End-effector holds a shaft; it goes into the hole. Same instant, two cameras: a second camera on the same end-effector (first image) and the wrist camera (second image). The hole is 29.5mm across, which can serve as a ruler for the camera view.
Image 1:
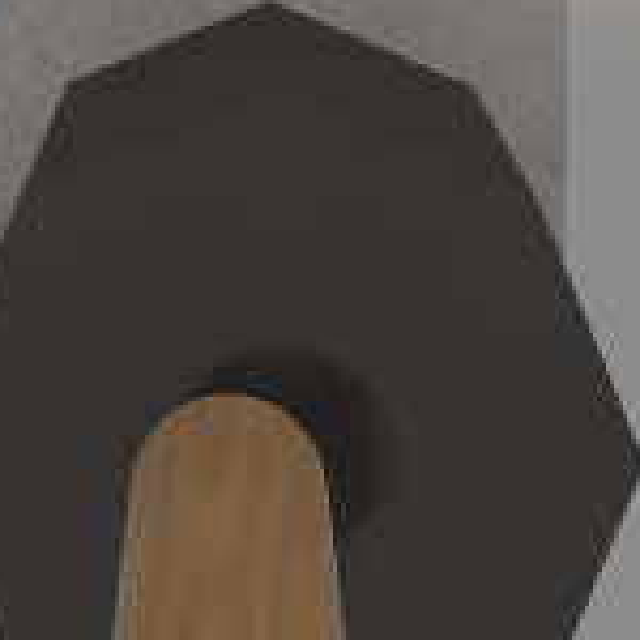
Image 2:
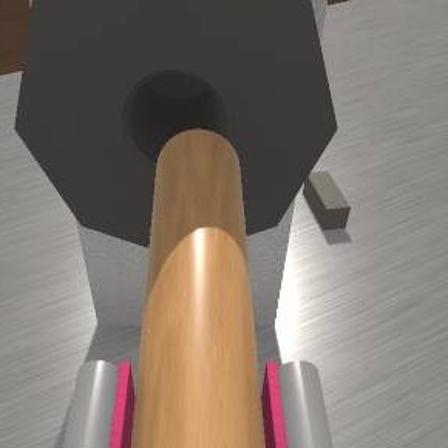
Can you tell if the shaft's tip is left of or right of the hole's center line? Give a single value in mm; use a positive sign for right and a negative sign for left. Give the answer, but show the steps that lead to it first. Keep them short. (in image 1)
Tip at [228, 492], hole at [281, 463]
Gap along the axis ≈ 16.5 mm
Pushed straight in, it lands at [229, 424]
Its miss has a component of 51.6 px left
Scale that way ≈ 7.18 px/mm
Offset = 51.6 / 7.18 = 7.2 mm
So: -7.2
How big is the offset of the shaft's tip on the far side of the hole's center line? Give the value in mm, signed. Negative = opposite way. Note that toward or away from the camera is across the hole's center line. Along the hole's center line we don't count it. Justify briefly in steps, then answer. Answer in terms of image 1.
Image 1: tip at [228, 492], hole at [281, 463]
Image 2: tip at [198, 170], hole at [174, 126]
Let g be the gap along the axis, d the offset away from image 1's camera, and s the offset to the right in image 1
s ≈ -7.2 mm
In image 1 it looks 2.9 mm out along the axis: 0.48 g + 0.88 d + 0.03 s = 2.9
In image 2 it looks 11.3 mm out along the axis: 0.44 g - 0.89 d + 0.12 s = 11.3
Solving: g = 16.5 mm, d = -5.5 mm
So: -5.5
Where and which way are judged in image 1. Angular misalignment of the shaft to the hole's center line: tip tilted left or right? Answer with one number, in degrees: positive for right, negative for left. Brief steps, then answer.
Tip at [228, 492]
20 mm back along its center line: [228, 592]
If it were straight, that would be at [228, 592]
The difference has a component of 0.0 px left
At about 8.75 px/mm, that's 0.0 / 8.75 = 0.0 mm
Its back end leans asin(0.0 / 20) = 0° that way
So: 0
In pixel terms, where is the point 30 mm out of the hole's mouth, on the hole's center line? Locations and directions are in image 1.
[291, 603]
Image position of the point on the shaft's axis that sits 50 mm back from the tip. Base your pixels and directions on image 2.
[198, 280]
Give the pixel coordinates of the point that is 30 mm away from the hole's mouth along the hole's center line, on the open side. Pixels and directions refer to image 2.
[171, 178]
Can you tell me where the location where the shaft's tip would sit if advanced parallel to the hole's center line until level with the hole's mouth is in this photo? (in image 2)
[198, 142]
